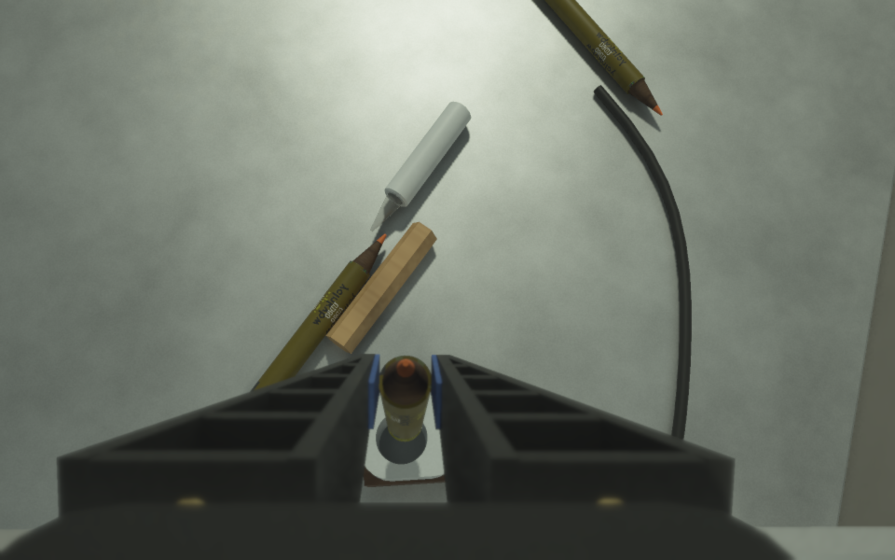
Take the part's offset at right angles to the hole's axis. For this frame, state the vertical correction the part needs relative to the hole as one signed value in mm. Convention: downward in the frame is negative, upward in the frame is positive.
-4 mm
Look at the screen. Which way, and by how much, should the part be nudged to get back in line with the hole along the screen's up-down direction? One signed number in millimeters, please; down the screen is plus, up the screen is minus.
+4 mm
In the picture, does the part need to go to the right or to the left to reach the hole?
It needs to go to the left.
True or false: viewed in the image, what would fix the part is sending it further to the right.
False
